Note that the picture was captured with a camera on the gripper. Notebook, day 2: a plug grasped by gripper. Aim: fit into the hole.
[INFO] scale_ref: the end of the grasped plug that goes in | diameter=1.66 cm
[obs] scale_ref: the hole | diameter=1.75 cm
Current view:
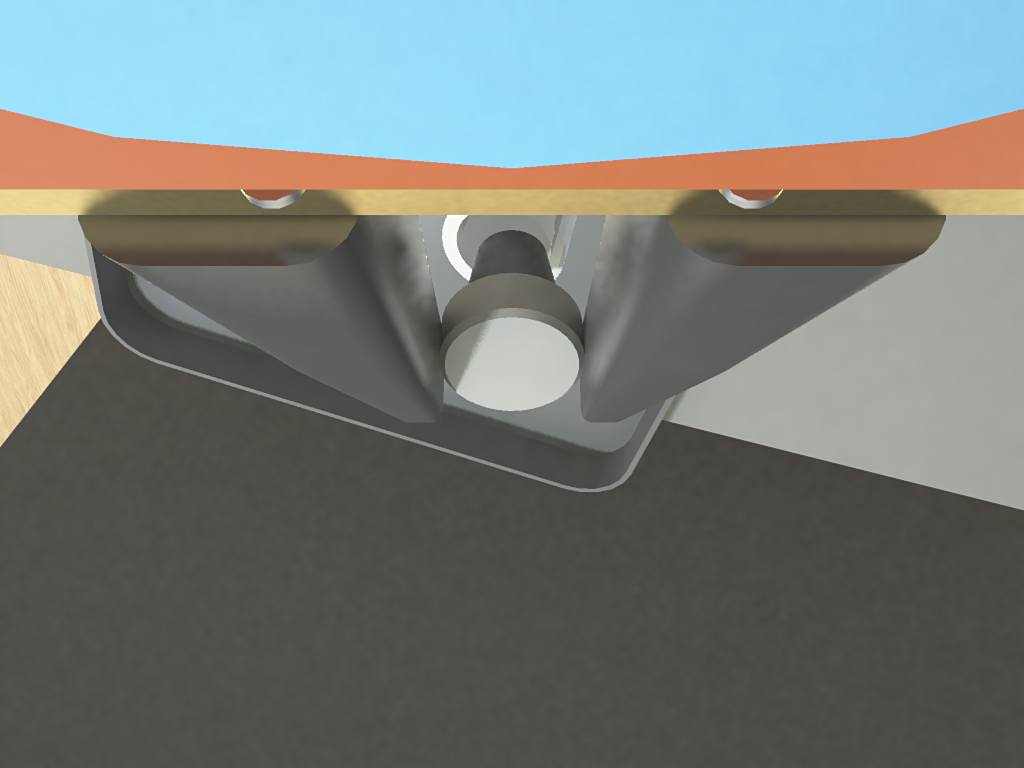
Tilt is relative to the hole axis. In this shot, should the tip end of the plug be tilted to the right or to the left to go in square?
It should be tilted to the right.
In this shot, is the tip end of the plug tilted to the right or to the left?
It's tilted to the left.
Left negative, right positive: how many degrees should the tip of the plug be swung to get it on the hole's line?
12°
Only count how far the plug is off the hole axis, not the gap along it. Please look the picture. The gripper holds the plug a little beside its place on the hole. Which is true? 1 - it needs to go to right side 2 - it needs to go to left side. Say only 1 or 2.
2
